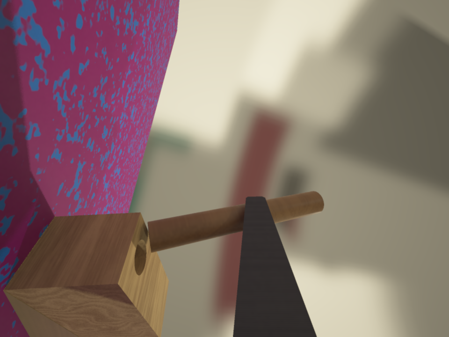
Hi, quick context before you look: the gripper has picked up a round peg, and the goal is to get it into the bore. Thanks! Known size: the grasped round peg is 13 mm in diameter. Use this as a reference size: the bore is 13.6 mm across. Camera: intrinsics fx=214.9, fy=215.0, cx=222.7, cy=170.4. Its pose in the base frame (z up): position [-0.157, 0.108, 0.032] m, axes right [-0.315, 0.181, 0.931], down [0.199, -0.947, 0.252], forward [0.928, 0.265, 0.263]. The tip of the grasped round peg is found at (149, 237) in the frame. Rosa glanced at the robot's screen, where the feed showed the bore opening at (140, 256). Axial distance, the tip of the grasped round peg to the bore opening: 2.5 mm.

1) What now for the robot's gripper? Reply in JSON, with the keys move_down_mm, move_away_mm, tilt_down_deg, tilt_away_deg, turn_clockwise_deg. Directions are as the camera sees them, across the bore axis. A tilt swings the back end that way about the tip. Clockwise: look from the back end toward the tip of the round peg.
{"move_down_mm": 7.7, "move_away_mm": -1.7, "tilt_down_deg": 10, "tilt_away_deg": -18, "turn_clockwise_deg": 0}
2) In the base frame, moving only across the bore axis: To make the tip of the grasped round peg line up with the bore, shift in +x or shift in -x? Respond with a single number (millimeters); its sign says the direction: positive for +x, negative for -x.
-2.5
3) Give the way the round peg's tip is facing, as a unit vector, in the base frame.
[-0.03, -0.37, -0.93]
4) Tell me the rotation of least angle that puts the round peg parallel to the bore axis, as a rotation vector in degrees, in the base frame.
[7, -18, 7]
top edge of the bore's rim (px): (142, 239)
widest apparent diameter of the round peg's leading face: 31 px
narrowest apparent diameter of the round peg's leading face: 1 px
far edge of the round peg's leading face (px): (149, 238)
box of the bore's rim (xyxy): [134, 239, 146, 275]
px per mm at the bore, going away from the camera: 0.9
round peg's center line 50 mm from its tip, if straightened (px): (265, 231)
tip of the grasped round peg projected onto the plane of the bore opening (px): (143, 237)
